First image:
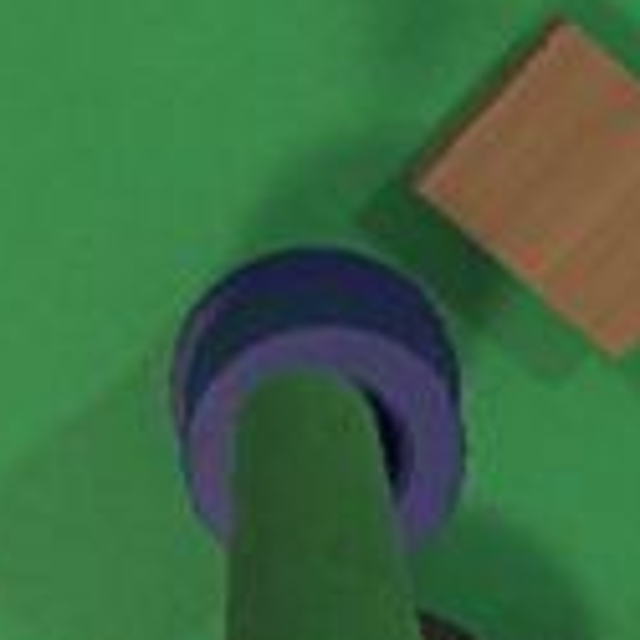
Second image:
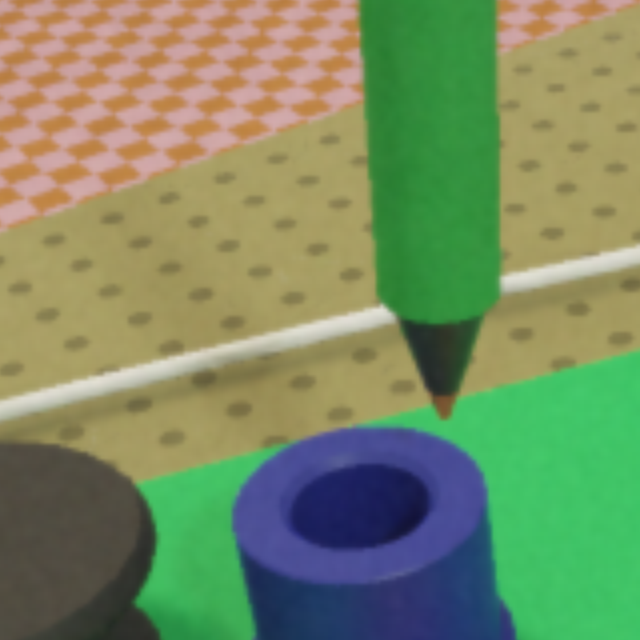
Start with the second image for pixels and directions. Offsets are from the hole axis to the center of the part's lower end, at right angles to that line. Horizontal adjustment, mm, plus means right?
-12.6 mm

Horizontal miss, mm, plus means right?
12.6 mm

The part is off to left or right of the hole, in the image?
Right

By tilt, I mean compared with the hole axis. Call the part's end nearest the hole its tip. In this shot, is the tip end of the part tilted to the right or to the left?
It's tilted to the left.
